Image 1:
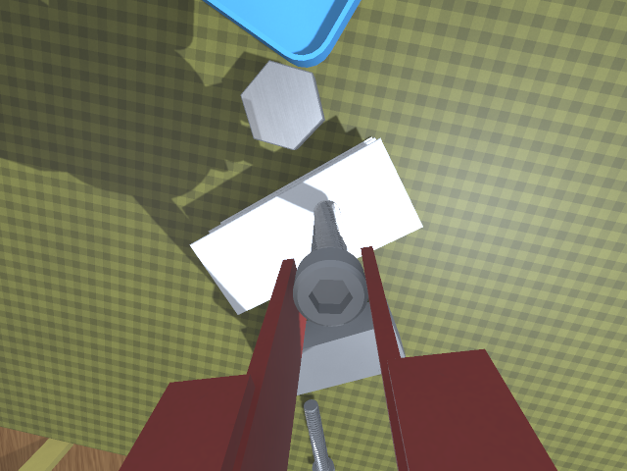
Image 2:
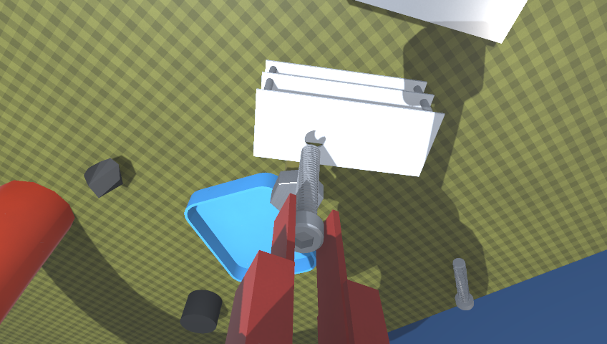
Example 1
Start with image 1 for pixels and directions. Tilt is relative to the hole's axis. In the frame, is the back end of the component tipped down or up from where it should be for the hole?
down
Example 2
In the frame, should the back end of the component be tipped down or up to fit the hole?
up
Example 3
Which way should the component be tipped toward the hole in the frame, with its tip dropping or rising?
dropping
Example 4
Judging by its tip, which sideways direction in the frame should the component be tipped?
Right
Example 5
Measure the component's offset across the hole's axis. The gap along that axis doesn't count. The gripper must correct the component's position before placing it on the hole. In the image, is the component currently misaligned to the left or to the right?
To the right
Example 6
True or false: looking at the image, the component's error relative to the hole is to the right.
True
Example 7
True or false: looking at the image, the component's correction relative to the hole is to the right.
False
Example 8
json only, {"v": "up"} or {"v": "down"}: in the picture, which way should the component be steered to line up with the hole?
{"v": "down"}
